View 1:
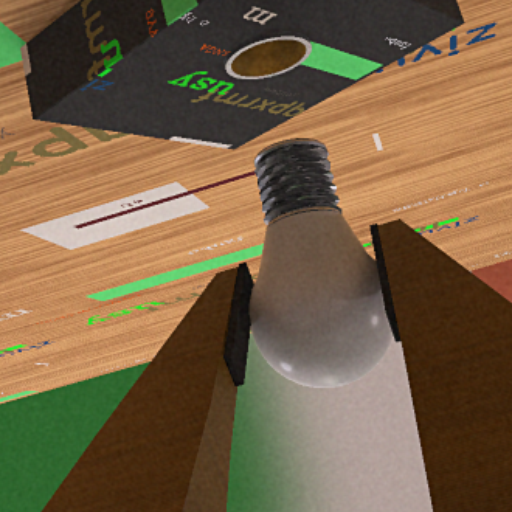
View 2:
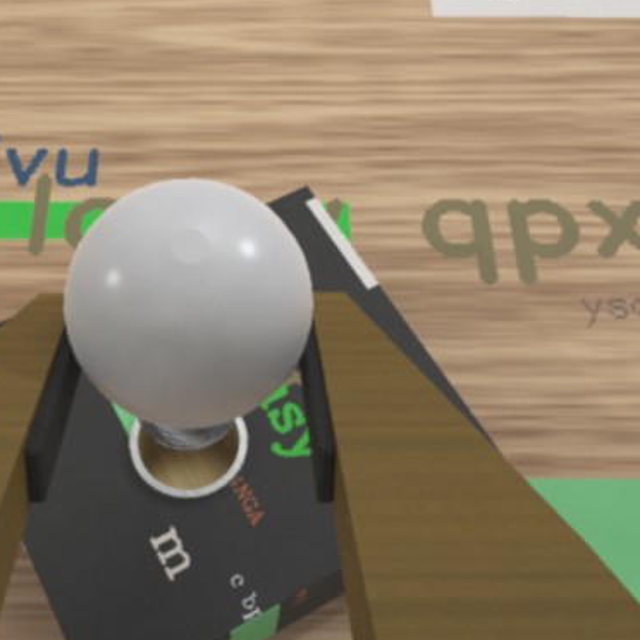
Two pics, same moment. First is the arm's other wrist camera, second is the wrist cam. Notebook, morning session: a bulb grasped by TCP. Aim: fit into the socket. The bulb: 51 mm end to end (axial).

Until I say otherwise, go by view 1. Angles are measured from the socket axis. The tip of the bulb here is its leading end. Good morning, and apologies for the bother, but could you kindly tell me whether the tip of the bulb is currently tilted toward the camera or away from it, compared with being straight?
Away

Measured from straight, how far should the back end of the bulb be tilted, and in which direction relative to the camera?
5°, away from the camera

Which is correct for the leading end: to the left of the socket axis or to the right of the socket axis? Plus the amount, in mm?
1.0 mm left

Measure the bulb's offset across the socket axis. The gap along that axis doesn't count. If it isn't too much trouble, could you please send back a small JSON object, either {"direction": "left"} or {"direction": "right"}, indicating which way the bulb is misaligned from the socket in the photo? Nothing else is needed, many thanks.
{"direction": "left"}

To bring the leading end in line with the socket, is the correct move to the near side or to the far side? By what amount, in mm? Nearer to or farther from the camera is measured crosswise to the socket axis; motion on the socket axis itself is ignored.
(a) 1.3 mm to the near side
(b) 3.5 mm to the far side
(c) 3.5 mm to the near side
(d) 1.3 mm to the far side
b

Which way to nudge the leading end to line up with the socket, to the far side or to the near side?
far side
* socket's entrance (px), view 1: (268, 58)
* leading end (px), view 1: (289, 154)
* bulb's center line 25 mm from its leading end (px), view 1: (312, 261)
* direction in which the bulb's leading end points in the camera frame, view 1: [-0.18, -0.91, 0.38]
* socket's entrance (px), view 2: (188, 440)
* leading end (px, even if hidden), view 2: (186, 399)
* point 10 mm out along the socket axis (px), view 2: (186, 417)
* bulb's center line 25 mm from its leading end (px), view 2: (188, 336)
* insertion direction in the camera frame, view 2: [0.00, 0.55, 0.83]
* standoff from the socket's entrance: 24.9 mm
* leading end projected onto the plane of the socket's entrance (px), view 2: (191, 459)
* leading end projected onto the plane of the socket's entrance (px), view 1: (262, 53)

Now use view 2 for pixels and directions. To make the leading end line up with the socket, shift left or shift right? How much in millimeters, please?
0.3 mm left
